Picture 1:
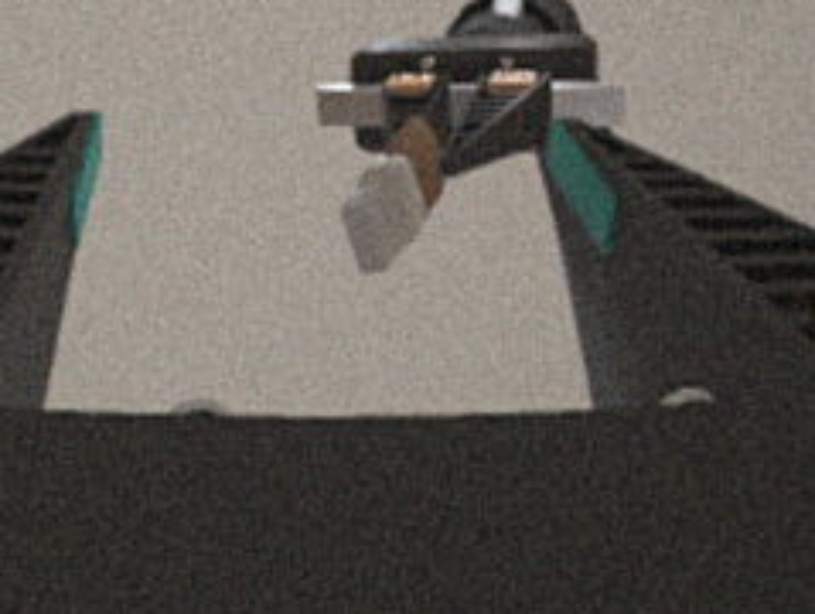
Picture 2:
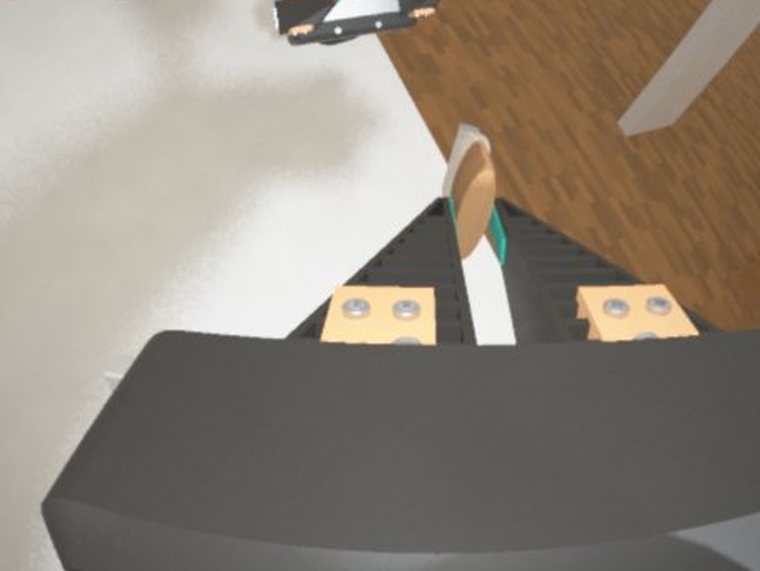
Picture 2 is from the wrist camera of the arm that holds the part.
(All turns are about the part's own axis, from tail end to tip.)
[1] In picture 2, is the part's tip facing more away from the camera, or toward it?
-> away
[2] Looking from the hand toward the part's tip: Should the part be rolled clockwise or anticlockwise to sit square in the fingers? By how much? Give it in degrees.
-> 14 degrees anticlockwise
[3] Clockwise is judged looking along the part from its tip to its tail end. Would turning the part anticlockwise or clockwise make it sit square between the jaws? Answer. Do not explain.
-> clockwise
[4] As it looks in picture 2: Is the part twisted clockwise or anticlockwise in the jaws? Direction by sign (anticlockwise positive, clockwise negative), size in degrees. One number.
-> -14
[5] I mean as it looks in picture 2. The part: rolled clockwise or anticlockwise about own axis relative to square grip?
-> clockwise
